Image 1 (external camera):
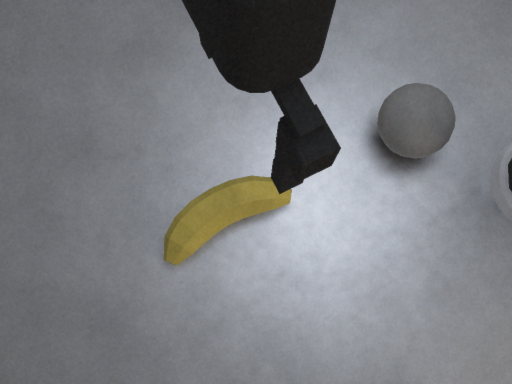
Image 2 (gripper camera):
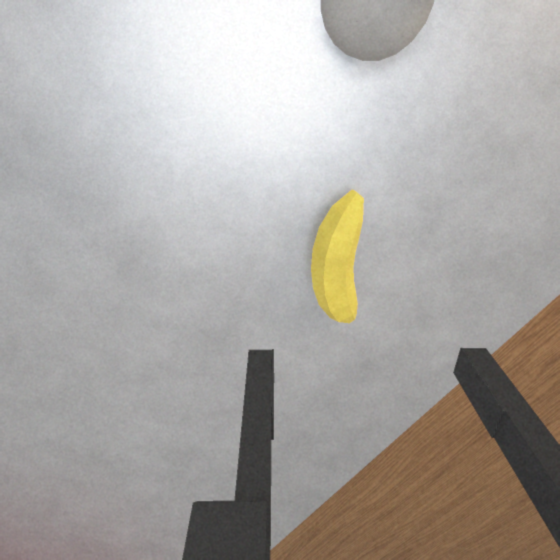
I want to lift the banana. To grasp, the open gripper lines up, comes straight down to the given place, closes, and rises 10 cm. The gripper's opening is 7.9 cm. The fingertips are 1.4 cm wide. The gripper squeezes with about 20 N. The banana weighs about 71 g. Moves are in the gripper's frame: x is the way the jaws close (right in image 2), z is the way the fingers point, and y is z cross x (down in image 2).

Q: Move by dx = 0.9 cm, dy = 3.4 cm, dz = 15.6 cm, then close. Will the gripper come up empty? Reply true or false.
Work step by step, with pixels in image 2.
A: Open fingertips: (285, 266) and (379, 266)
Their height above the table: 1.2 cm
Way in: clear.
The fingers overlap it by 1.8 cm from their tips.
Width at the pads: 3.5 cm
Once gripped, the pads press on it head-on.
Weight: about 71 g
Center of mass: (337, 267), 0.4 cm horizontally from the middle of where it's gripped
The pads can hold that.
Answer: false

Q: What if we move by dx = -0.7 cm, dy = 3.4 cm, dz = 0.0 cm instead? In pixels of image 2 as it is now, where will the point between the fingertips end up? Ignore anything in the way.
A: (343, 416)

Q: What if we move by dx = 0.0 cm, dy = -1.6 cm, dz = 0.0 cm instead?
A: (369, 330)

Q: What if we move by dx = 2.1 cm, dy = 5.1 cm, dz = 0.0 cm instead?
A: (397, 439)

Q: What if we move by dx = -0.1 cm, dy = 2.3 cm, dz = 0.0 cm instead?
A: (357, 399)

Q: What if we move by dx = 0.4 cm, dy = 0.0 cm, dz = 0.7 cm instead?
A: (371, 350)

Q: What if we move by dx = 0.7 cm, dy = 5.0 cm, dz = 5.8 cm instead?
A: (348, 360)

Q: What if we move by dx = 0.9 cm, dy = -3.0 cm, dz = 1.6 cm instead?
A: (385, 281)

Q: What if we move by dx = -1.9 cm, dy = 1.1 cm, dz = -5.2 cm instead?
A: (337, 496)
